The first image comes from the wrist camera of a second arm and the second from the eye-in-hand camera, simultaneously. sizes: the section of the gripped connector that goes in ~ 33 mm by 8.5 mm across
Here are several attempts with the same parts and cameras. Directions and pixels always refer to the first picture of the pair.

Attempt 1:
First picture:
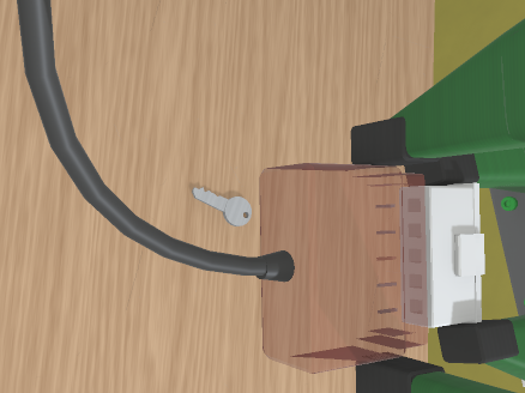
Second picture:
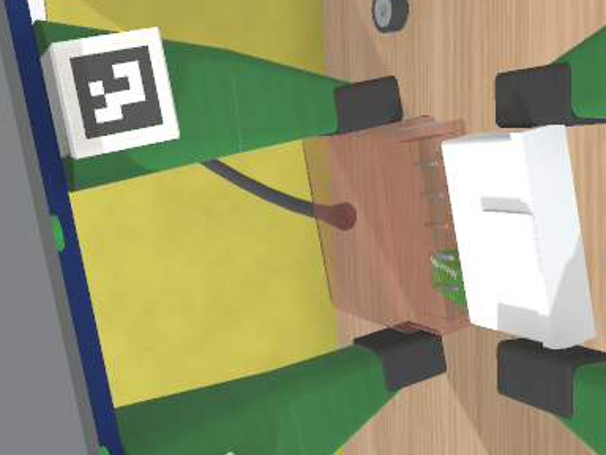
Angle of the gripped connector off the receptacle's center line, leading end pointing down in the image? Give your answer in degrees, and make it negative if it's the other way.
0
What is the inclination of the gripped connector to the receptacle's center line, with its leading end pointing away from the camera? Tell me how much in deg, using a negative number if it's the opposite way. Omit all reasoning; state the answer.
0
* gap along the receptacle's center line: 5.3 mm

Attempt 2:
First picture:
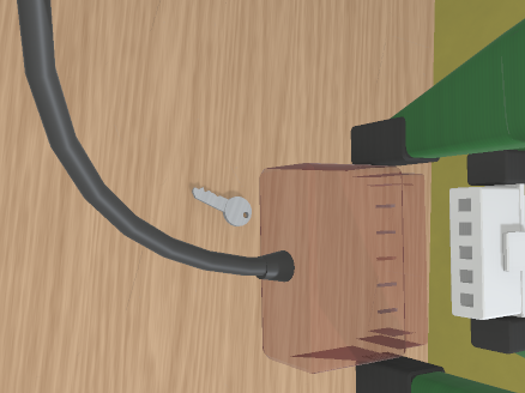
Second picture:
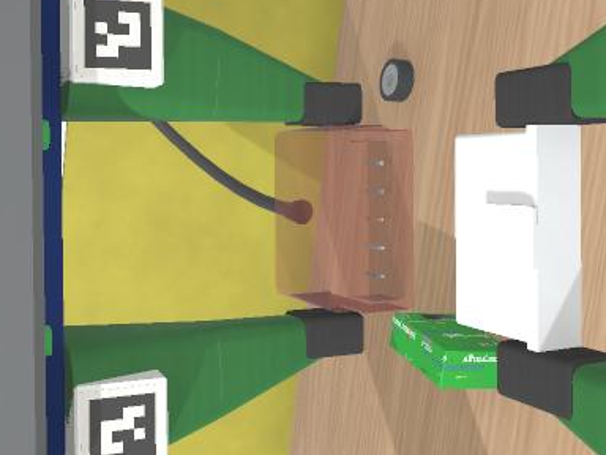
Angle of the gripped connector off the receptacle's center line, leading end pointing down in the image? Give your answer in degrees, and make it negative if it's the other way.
0
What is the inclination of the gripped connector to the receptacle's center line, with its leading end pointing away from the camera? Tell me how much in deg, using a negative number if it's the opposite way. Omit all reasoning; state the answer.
0
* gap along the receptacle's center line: 24.5 mm

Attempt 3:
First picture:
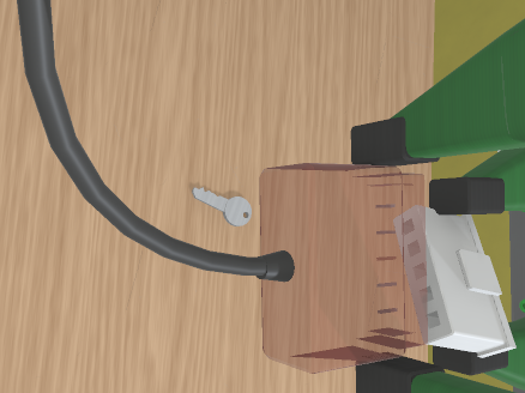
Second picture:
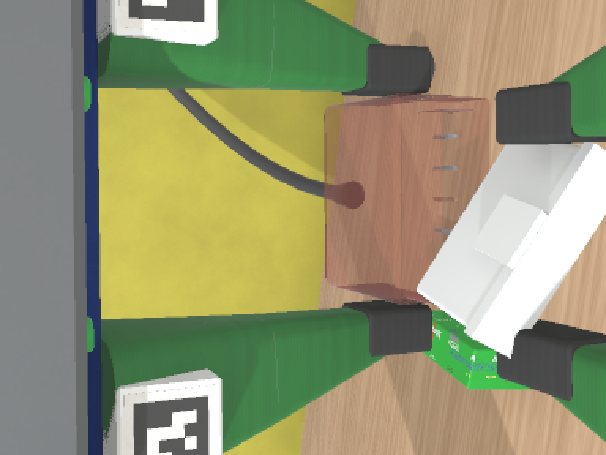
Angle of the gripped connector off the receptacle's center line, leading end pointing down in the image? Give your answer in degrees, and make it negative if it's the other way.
-14
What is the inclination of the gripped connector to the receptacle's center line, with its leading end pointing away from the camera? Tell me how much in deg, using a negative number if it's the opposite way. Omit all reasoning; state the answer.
6
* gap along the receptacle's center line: 5.7 mm

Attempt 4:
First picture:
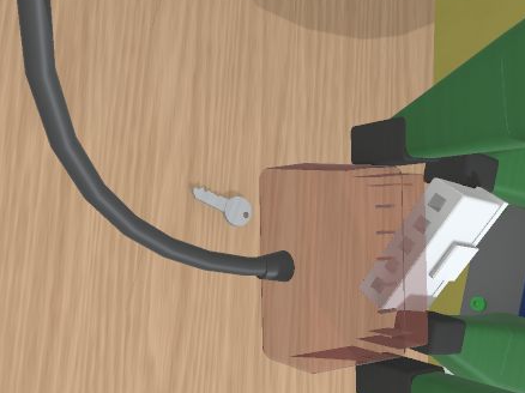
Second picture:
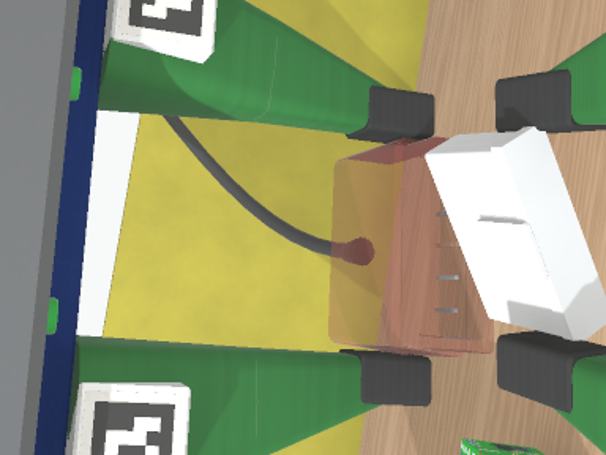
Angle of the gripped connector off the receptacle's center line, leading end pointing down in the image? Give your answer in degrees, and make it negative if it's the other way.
-7
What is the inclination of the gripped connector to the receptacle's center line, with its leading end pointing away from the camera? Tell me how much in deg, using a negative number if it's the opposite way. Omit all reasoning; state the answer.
-6
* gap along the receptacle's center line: 2.8 mm
